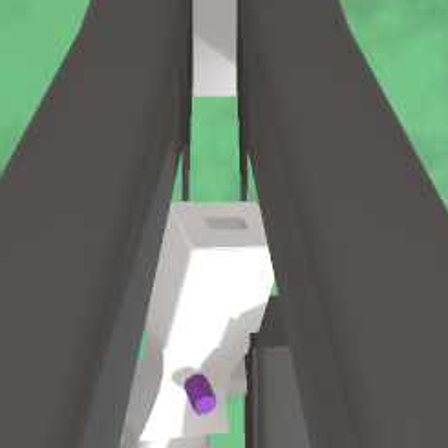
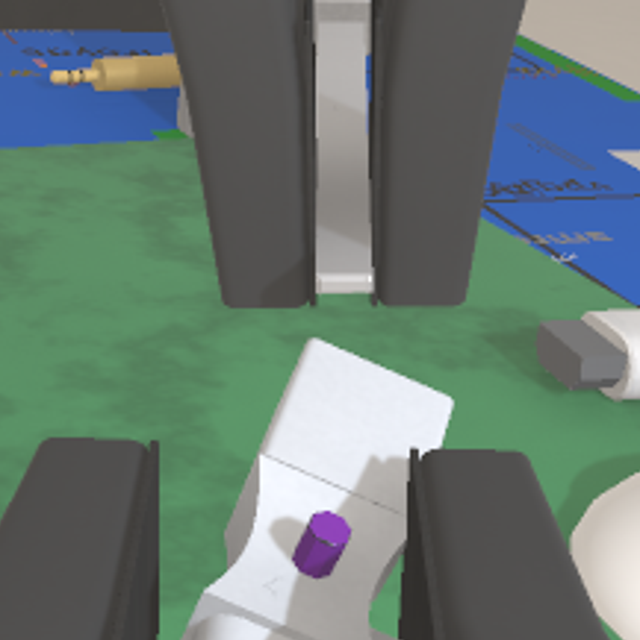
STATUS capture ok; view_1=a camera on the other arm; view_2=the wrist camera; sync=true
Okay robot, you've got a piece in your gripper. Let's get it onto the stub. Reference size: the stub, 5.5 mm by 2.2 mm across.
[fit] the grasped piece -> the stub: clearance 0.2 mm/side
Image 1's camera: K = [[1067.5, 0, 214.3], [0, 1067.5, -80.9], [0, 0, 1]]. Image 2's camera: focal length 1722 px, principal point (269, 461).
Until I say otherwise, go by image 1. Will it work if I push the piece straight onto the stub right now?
No. Tilt the piece's rear end 13° right, pivoting on its leading end. Twist it 20° counterclockwise, as seen from its rear end. Shift the piece 2 mm left and 1 mm to the far side. Then guide it straight on.
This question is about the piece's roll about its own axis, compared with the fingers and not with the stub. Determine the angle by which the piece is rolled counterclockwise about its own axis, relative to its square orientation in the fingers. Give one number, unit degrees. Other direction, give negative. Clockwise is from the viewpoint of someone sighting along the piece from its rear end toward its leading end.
-18
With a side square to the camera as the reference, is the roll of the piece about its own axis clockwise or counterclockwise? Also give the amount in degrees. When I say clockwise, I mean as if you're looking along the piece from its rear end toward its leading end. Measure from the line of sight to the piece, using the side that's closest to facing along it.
Clockwise, 30°
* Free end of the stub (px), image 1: (214, 95)
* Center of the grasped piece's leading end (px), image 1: (226, 223)
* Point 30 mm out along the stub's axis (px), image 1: (214, 289)
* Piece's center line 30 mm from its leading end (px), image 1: (176, 399)
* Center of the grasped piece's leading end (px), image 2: (362, 406)
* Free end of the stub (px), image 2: (344, 286)
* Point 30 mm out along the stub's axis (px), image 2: (346, 496)
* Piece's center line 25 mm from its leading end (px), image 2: (292, 604)
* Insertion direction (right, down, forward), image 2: [0.03, -0.66, 0.75]
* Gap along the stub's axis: 19 mm
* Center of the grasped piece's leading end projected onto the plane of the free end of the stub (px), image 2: (360, 281)
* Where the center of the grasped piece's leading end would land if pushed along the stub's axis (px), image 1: (226, 97)
